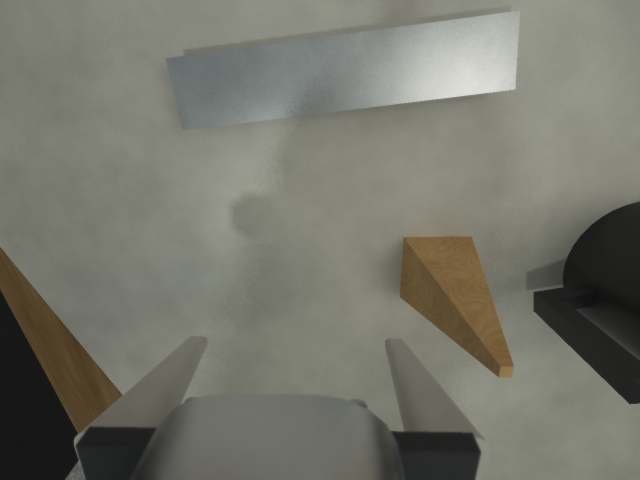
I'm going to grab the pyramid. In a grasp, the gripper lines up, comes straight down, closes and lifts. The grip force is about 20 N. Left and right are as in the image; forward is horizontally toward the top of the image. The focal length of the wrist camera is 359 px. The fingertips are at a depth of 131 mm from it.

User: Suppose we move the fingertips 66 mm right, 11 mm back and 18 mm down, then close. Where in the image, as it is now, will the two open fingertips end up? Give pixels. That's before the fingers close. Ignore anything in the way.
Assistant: (379, 337) and (534, 339)

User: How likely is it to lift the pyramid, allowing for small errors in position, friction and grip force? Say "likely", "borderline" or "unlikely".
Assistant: likely
